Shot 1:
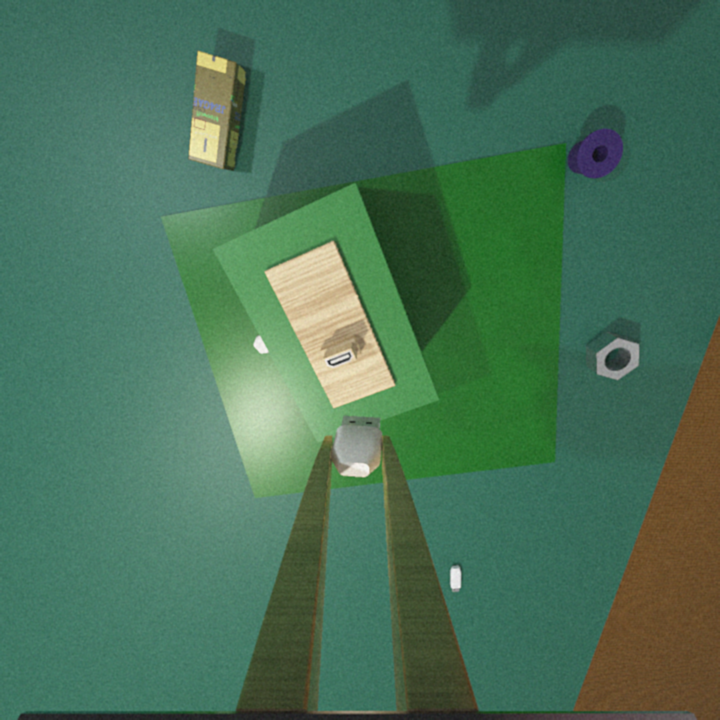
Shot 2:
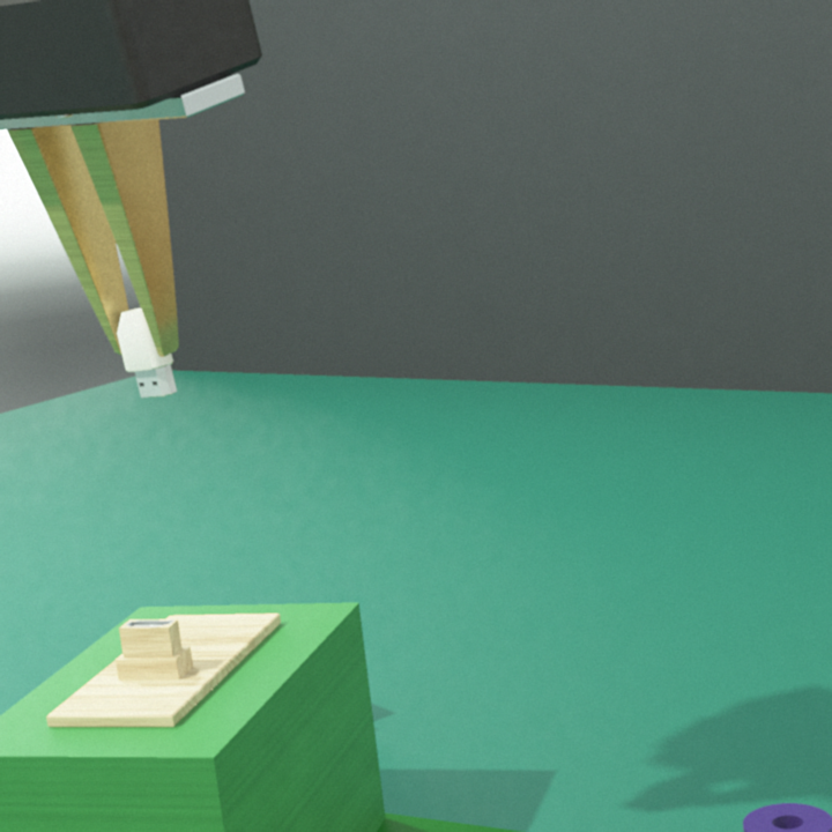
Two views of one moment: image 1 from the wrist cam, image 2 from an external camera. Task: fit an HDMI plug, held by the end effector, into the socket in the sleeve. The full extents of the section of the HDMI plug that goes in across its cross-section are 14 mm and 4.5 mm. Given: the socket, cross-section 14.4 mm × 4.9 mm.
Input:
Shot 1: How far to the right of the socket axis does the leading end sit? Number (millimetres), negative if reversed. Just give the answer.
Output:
12.5
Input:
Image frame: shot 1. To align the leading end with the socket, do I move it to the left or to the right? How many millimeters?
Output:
left, 12.5 mm
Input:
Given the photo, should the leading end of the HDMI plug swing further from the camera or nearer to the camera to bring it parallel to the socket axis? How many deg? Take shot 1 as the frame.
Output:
further, 3°
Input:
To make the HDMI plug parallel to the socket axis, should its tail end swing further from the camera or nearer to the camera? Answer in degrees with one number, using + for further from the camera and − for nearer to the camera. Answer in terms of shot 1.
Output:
-3
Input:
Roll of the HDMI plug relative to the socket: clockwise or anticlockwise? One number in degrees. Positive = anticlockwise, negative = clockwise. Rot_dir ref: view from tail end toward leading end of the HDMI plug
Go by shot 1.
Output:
-23
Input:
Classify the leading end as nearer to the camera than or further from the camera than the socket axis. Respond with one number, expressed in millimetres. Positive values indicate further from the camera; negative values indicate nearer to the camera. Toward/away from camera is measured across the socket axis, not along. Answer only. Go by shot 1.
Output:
-6.9
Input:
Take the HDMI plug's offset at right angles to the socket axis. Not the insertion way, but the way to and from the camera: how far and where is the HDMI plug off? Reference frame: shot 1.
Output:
6.9 mm too close to the camera
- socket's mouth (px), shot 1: (339, 359)
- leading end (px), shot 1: (361, 421)
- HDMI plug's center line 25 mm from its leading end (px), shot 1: (354, 464)
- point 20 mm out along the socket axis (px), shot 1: (337, 374)
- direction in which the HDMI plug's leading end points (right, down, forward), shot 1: [0.11, -0.42, 0.90]
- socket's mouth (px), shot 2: (148, 623)
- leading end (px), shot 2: (156, 395)
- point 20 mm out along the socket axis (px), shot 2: (139, 564)
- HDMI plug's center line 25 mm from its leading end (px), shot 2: (137, 317)
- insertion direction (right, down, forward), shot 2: [0.11, 0.97, 0.20]
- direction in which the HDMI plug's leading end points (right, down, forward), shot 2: [0.21, 0.96, 0.17]
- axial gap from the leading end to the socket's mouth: 74.9 mm
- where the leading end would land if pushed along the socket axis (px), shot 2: (189, 622)
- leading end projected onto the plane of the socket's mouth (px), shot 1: (362, 350)
